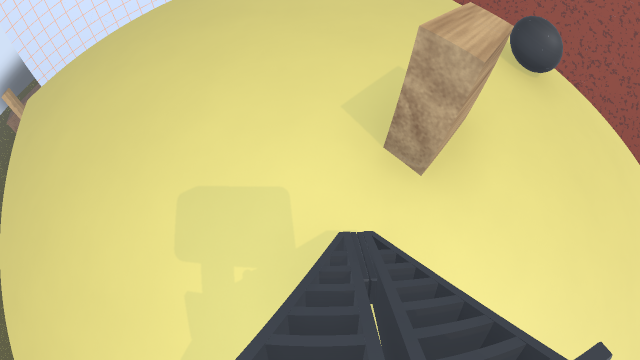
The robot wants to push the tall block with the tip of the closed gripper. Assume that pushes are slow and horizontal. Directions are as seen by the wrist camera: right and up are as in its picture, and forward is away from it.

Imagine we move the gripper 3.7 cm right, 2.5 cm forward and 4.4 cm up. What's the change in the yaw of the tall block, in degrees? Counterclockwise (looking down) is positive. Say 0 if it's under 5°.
0
